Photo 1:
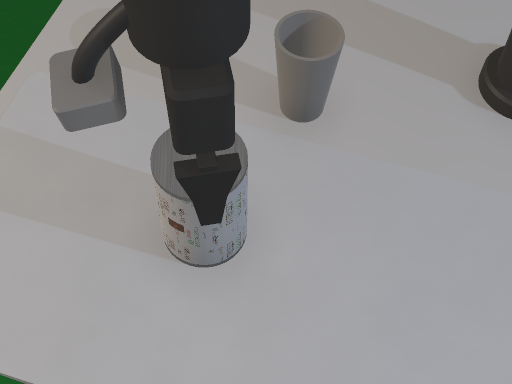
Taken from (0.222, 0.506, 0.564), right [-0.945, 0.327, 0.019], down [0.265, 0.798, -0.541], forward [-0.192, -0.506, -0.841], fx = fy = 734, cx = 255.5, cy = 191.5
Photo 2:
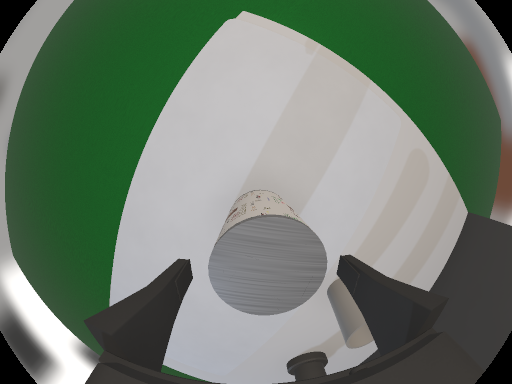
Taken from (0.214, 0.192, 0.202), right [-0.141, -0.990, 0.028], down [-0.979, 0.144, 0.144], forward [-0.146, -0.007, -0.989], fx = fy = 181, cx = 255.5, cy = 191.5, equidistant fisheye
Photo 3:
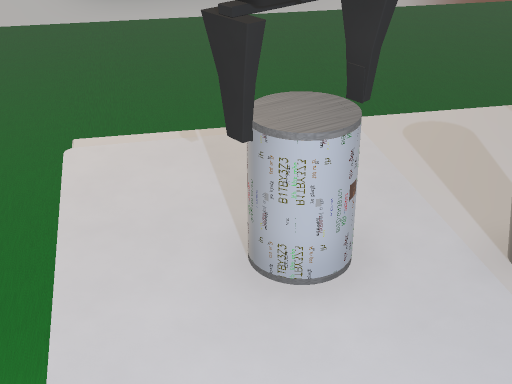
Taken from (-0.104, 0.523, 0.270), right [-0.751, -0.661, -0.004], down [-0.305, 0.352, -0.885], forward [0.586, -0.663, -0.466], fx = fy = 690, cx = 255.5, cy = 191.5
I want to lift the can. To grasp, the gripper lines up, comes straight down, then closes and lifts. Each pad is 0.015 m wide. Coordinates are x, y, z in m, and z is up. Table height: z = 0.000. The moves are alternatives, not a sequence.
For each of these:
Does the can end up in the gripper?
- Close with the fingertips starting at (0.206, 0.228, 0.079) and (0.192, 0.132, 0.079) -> No
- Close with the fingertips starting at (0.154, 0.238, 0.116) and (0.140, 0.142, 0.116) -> No
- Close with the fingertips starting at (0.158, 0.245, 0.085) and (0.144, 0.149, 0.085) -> Yes
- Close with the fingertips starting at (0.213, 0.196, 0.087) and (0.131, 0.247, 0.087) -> No
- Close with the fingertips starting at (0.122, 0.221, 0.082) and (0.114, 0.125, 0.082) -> No
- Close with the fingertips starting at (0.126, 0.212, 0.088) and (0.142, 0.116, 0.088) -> No
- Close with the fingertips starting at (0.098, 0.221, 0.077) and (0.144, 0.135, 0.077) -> No
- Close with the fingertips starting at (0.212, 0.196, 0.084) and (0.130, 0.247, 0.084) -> No
